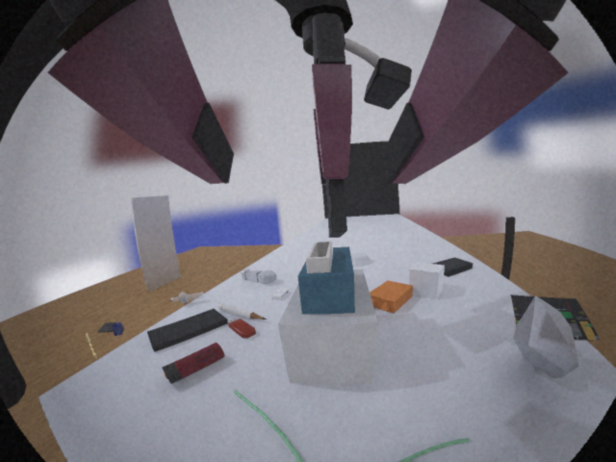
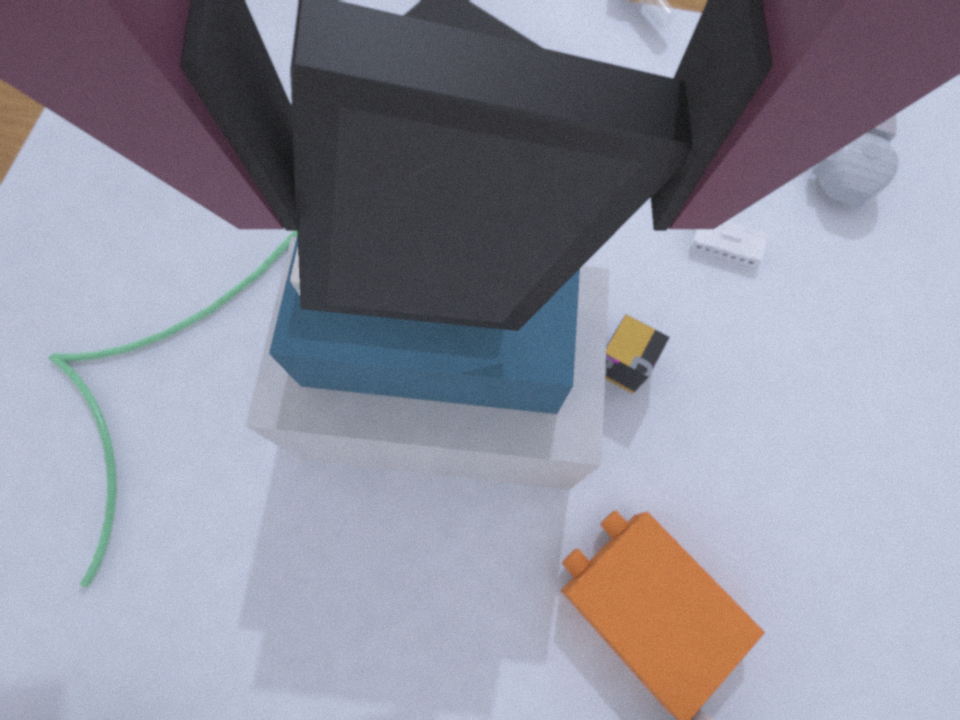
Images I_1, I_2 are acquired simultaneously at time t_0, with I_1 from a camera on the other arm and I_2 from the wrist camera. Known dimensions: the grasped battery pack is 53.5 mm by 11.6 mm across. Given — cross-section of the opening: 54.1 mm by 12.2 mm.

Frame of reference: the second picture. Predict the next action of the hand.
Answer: Tilt the grasped battery pack's upper end 14° to the left and 6° away from the viewer, pivoting on its lower end. Twist it 6° clockwise, as seen from its upper end. Shift the grasped battery pack 1.1 mm to the left and 15.4 mm away from the viewer. Then guide it straight in.
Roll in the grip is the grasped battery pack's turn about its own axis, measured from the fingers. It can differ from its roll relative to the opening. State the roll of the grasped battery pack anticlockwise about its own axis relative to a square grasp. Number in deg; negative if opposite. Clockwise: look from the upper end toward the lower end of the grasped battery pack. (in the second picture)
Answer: 0
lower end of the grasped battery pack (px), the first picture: (336, 235)
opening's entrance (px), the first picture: (320, 248)
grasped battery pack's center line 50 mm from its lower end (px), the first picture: (333, 180)
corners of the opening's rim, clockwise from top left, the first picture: (317, 242), (329, 241), (326, 256), (309, 257)
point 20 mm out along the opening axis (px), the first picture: (318, 225)
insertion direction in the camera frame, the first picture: [0.09, 0.99, 0.14]
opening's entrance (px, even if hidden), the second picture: (403, 265)
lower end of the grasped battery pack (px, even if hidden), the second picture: (415, 299)
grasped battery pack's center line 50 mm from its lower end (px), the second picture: (464, 186)
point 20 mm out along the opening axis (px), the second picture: (393, 224)
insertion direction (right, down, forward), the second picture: [-0.01, 0.32, 0.95]
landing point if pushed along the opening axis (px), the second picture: (418, 314)
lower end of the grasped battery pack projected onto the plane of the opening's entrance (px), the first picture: (337, 245)
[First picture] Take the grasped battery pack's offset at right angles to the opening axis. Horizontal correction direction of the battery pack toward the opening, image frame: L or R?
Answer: L
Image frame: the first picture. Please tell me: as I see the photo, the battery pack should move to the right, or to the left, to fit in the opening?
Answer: To the left
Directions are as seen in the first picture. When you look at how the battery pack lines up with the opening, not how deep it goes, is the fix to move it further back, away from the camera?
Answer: No
